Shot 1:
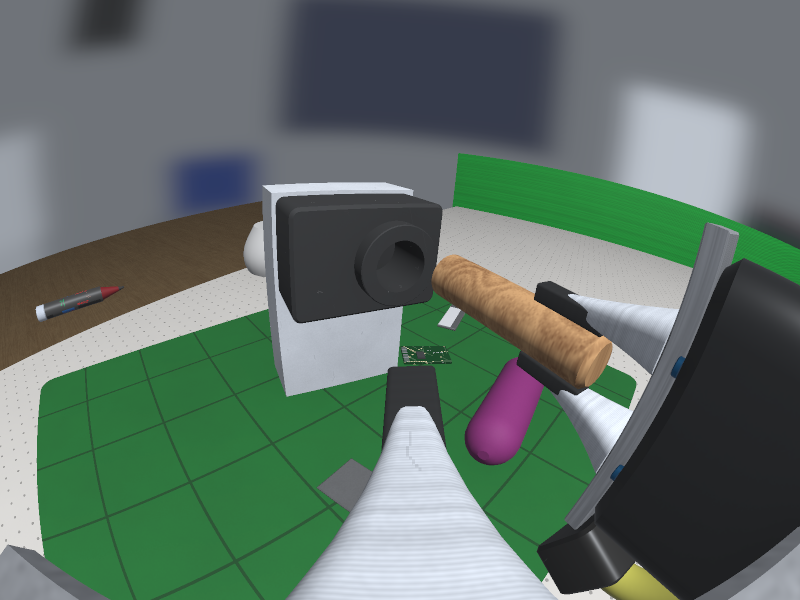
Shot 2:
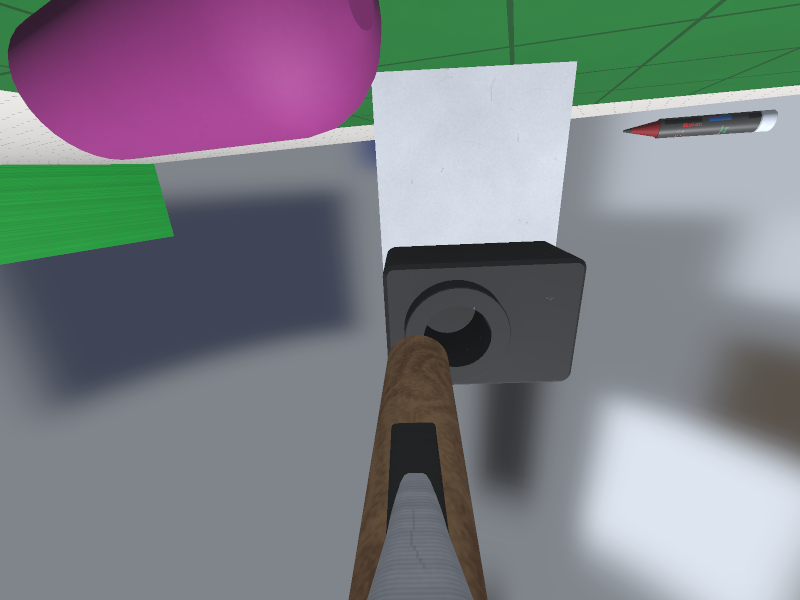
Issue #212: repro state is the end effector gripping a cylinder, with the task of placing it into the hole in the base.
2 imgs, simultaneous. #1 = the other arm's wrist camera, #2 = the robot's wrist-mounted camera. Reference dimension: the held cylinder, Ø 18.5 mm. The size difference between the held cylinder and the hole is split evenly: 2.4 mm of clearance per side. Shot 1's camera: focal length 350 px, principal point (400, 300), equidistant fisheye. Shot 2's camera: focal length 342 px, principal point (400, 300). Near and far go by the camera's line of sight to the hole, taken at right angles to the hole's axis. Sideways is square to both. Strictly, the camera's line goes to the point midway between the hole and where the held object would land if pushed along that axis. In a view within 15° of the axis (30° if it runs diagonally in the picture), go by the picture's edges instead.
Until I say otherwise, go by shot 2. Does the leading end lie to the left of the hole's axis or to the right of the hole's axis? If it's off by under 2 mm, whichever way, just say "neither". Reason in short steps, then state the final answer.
Leading end at (417, 359), hole at (457, 337)
Gap along the axis ≈ 13.4 mm
Pushed straight in, it lands at (416, 339)
Its miss has a component of 40.8 px left
Scale that way ≈ 2.9 px/mm
Offset = 40.8 / 2.9 = 14.1 mm
Answer: left

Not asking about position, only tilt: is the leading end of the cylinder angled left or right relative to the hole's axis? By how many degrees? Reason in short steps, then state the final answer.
Leading end at (417, 359)
20 mm back along its center line: (417, 398)
If it were straight, that would be at (420, 399)
The difference has a component of 2.8 px left
At about 3.9 px/mm, that's 2.8 / 3.9 = 0.7 mm
Its tail end leans asin(0.7 / 20) = 2° that way, so its leading end points right
Answer: right, 2 degrees

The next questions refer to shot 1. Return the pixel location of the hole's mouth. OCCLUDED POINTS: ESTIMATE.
(401, 267)

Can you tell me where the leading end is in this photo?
(446, 274)

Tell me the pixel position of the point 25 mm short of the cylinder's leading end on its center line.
(488, 297)

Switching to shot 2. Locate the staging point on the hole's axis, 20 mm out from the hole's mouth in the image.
(467, 368)

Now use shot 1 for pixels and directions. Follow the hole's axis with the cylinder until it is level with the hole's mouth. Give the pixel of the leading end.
(429, 263)

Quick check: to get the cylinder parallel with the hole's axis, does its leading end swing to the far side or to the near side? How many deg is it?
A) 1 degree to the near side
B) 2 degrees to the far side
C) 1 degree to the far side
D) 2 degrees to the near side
B

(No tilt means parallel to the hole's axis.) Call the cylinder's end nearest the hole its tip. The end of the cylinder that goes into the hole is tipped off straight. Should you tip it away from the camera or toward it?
away
